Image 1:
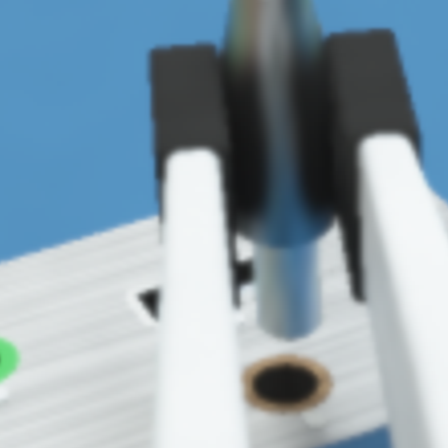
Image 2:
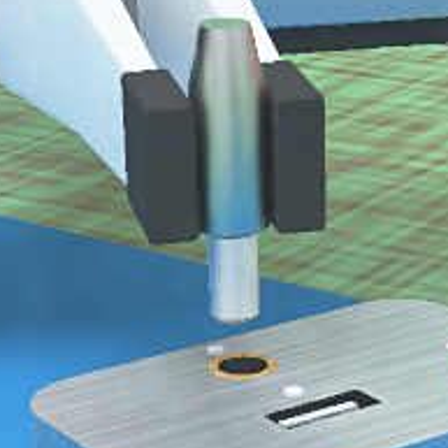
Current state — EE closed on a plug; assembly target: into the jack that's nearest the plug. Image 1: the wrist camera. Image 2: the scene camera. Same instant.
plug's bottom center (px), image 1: (290, 327)
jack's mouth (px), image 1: (285, 384)
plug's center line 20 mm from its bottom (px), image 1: (278, 124)
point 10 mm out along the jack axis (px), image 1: (279, 288)
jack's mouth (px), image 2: (243, 366)
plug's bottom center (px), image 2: (235, 317)
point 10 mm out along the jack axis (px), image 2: (240, 282)
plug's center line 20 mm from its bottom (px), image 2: (229, 145)
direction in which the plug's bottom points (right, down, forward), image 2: [0.02, 0.92, 0.38]
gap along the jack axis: 0.006 m
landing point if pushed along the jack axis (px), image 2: (236, 366)
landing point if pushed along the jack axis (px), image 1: (293, 383)
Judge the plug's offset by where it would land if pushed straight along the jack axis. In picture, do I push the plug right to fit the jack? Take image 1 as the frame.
No
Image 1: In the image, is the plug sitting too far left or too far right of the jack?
Right
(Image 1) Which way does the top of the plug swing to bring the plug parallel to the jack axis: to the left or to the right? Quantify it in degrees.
0.0°
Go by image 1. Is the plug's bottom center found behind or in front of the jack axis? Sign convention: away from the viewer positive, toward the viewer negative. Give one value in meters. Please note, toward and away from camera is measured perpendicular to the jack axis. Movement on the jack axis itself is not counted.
0.000
